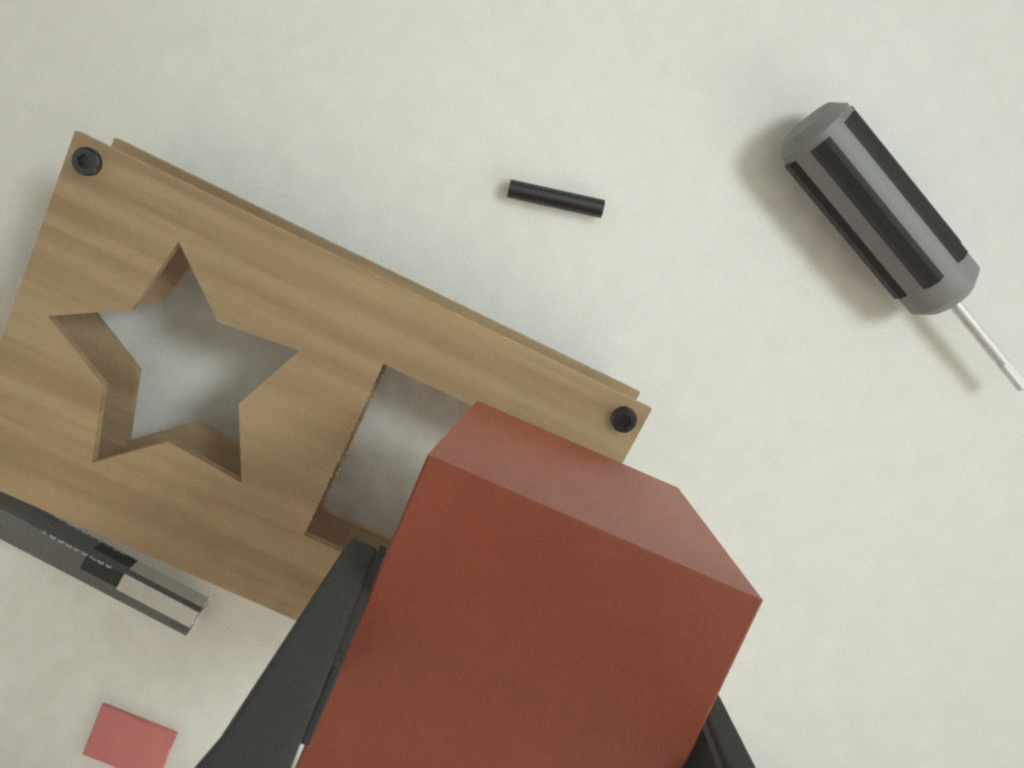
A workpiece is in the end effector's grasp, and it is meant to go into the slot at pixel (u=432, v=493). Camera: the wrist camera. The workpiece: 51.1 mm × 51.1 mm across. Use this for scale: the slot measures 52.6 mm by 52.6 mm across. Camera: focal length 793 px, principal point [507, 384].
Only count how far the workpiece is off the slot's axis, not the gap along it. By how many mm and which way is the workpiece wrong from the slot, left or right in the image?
27 mm right
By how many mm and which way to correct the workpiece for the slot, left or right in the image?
27 mm left
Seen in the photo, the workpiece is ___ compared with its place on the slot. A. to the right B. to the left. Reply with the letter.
A
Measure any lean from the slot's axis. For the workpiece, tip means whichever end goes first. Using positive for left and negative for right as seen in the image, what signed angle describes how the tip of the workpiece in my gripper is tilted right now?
-4°
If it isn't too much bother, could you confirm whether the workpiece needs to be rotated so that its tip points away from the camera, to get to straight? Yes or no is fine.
No
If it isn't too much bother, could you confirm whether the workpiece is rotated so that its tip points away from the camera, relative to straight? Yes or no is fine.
Yes
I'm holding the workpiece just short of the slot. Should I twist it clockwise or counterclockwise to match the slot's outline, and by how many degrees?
Clockwise, 3 degrees.
